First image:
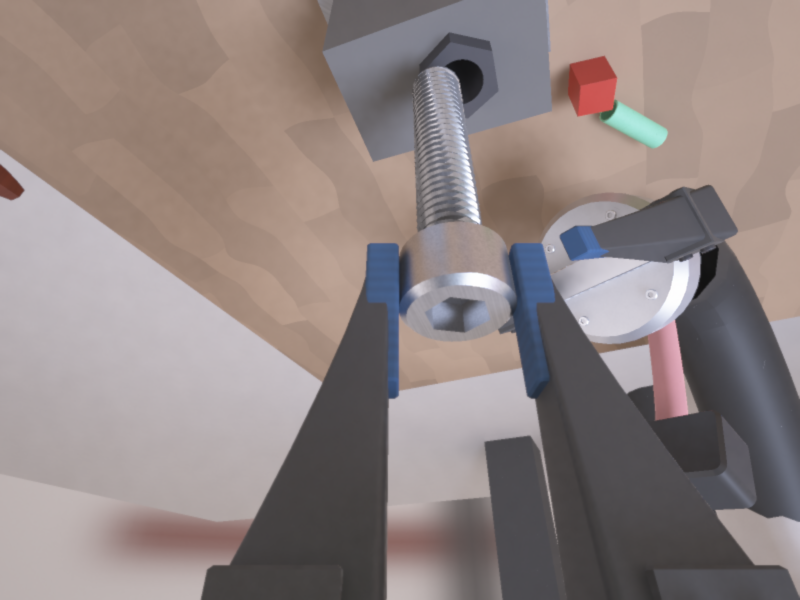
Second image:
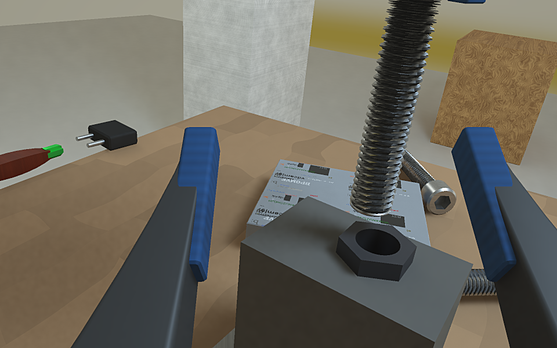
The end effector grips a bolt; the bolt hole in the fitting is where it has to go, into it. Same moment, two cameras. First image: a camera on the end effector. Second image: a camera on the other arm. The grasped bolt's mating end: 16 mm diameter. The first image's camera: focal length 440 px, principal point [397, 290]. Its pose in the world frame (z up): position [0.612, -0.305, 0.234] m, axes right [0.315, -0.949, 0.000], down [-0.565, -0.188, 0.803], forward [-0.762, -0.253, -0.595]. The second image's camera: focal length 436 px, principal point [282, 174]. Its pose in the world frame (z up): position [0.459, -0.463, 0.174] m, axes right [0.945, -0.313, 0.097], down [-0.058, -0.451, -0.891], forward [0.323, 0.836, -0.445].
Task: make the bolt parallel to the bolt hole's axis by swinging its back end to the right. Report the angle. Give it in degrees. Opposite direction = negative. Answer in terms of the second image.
0
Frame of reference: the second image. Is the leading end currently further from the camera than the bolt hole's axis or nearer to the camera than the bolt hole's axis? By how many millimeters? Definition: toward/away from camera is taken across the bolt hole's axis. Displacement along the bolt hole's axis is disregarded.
Further, 8 mm
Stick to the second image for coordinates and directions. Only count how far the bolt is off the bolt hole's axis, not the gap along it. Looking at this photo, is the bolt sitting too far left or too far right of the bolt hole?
It's sitting too far left.
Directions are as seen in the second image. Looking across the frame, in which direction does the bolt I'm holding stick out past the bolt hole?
To the left.
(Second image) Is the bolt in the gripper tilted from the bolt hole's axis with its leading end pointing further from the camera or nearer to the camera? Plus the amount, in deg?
0°
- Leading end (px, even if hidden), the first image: [435, 89]
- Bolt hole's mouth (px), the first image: [459, 83]
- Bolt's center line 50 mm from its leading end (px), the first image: [445, 189]
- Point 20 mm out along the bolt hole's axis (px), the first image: [465, 115]
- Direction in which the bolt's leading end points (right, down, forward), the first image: [0.00, -0.80, 0.60]
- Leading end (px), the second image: [369, 206]
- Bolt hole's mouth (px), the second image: [377, 241]
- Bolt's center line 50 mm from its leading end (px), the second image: [398, 74]
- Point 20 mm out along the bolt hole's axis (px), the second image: [388, 194]
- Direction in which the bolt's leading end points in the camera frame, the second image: [-0.10, 0.89, 0.44]
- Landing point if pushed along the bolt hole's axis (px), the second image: [365, 227]
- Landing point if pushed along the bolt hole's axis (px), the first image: [434, 74]
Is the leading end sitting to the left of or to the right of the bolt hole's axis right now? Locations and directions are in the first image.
Left
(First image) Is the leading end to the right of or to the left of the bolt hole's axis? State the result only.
Left
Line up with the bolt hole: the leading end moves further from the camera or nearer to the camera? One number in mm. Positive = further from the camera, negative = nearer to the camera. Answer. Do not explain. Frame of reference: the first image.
5
